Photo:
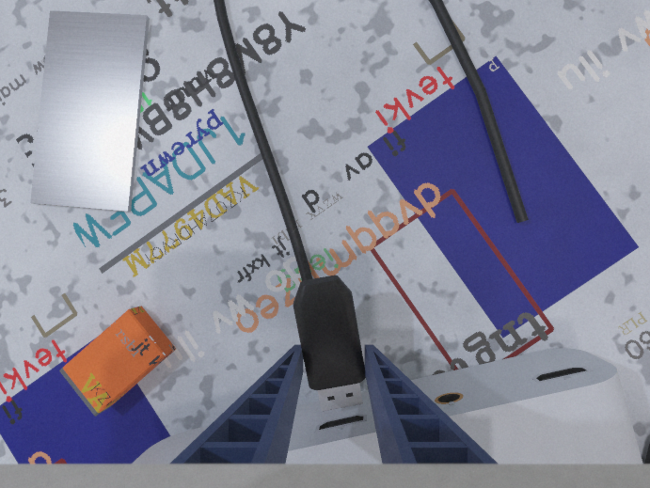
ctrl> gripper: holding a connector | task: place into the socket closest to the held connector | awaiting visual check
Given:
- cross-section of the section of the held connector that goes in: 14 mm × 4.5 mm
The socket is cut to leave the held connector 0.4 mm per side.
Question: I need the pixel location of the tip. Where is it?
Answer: (342, 404)

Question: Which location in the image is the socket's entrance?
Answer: (341, 421)

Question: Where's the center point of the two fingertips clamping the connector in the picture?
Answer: (333, 358)

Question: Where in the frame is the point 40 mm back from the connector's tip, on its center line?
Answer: (321, 291)

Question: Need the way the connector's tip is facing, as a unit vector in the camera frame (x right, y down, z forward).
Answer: [0.17, 0.97, 0.17]

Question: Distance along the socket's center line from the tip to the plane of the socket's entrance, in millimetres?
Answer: 4.2 mm

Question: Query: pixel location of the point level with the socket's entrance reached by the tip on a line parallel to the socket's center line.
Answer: (345, 417)

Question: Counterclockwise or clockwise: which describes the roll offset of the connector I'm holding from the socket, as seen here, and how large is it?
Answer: Counterclockwise, 4°.

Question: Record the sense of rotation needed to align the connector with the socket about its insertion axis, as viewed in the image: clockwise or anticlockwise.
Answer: clockwise

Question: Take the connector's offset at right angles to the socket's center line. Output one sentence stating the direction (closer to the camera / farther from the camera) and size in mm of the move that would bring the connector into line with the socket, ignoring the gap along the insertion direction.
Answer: Move it 3.5 mm closer to the camera.

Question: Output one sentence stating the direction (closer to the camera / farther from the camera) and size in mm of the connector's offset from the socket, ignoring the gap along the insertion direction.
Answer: The connector is 3.5 mm farther from the camera.

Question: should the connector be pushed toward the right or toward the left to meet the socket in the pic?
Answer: toward the left

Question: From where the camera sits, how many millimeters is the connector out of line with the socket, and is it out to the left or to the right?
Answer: 1.5 mm, to the right

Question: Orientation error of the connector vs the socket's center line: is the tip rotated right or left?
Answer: left

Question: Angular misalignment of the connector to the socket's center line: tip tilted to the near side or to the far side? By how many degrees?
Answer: far side, 13°

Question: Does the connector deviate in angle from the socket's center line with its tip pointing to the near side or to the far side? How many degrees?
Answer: far side, 13°

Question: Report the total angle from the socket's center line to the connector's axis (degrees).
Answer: 13°
